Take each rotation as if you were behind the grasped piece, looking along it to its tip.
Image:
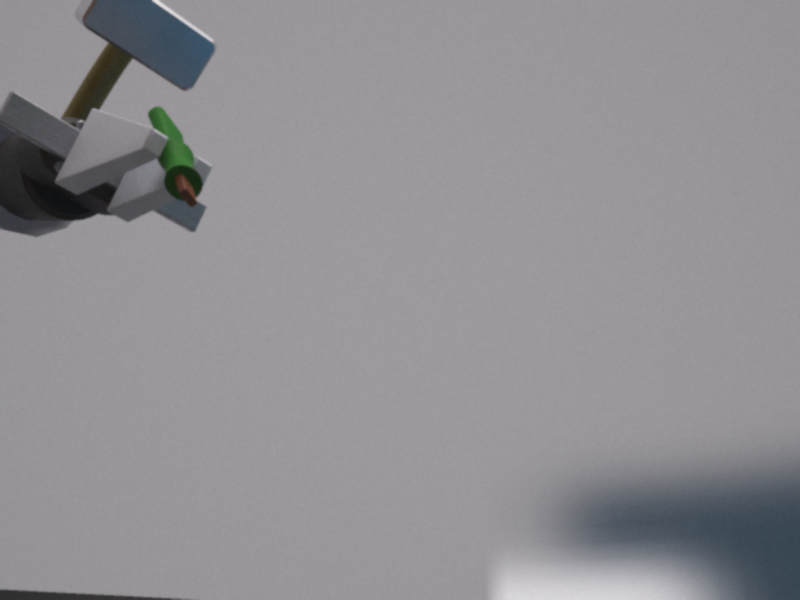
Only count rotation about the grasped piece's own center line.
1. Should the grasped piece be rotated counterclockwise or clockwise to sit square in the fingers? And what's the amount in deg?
Clockwise, 21°
